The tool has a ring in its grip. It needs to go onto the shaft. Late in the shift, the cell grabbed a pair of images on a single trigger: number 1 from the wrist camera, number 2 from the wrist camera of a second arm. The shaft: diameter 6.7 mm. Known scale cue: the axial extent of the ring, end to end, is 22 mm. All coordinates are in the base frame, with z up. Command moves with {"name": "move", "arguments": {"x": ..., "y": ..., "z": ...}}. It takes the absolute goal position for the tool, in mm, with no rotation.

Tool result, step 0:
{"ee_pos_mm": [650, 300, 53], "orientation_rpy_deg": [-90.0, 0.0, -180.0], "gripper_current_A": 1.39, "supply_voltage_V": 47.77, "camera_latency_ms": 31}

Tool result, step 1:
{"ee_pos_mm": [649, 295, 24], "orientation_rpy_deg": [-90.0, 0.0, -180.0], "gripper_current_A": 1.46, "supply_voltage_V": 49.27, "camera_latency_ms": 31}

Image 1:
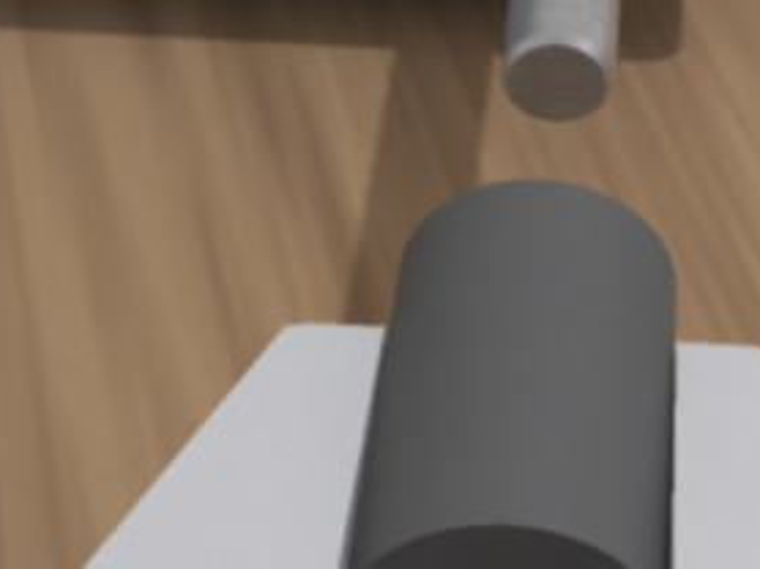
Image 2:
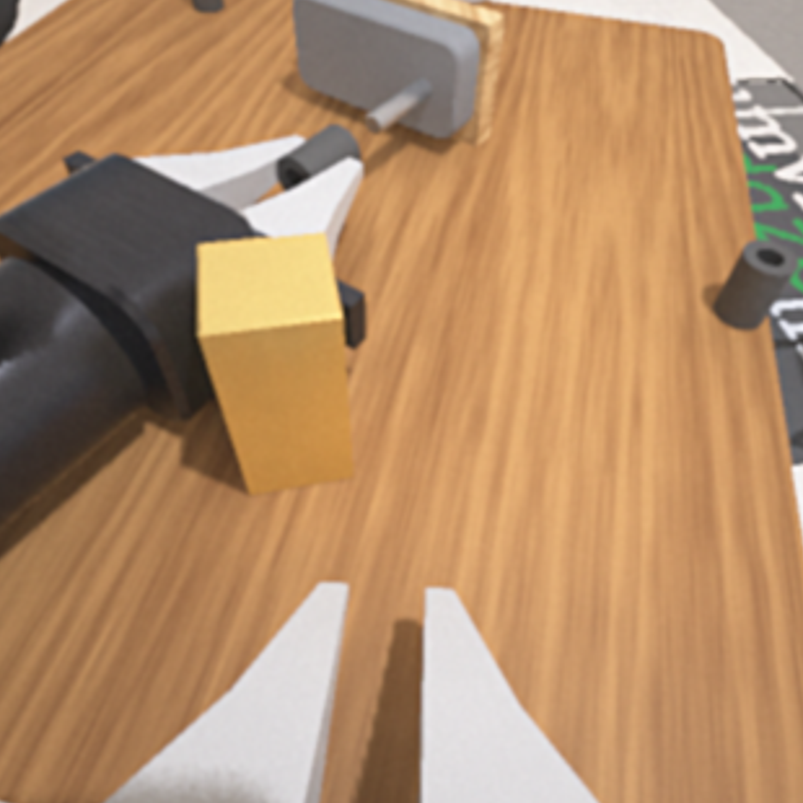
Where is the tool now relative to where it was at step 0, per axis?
[-1, -5, -29]
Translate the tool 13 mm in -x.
{"name": "move", "arguments": {"x": 636, "y": 295, "z": 24}}
